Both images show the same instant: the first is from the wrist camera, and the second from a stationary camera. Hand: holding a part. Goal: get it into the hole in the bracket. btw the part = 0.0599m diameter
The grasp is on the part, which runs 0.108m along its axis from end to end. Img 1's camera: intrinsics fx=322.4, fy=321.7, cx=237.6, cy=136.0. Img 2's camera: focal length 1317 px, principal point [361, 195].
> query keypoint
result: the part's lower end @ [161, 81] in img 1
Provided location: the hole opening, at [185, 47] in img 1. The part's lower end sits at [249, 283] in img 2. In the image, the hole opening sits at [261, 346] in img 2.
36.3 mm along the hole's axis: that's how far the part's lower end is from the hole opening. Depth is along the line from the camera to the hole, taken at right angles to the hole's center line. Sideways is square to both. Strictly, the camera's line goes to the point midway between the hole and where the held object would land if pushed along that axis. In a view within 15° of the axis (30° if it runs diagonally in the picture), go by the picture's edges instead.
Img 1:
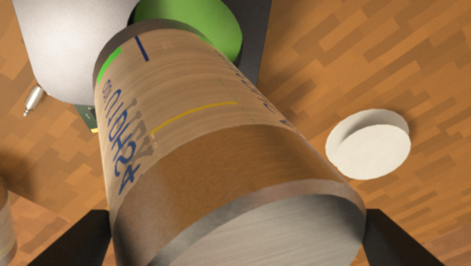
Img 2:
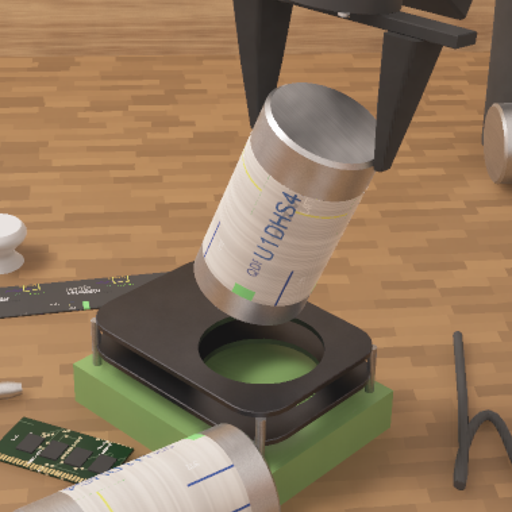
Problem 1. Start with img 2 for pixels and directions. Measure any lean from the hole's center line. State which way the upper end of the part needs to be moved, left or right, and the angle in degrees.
Left, 18 degrees

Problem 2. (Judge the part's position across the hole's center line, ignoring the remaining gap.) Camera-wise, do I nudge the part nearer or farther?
nearer

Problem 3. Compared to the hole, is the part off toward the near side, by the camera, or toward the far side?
Toward the far side, 3.0 mm.

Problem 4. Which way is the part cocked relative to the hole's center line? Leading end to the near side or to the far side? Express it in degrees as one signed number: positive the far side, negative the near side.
+12

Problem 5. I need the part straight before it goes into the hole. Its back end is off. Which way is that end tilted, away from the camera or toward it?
Toward the camera.
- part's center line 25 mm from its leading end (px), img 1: [173, 107]
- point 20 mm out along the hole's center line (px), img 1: [180, 63]
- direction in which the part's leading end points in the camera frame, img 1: [-0.39, -0.55, 0.74]
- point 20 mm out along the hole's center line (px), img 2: [262, 313]
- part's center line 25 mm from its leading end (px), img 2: [266, 248]
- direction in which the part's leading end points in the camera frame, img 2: [-0.38, 0.72, 0.58]
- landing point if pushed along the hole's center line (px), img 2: [248, 343]
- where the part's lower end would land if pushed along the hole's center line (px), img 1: [172, 50]

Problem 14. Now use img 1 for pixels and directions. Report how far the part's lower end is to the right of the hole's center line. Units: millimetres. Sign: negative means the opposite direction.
-6.2

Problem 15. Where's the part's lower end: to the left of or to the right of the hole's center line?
left

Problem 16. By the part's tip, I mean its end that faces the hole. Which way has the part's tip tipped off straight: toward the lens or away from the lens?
Away from the lens, by 10°.

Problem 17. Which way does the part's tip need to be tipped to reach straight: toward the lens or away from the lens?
Toward the lens, by 10°.
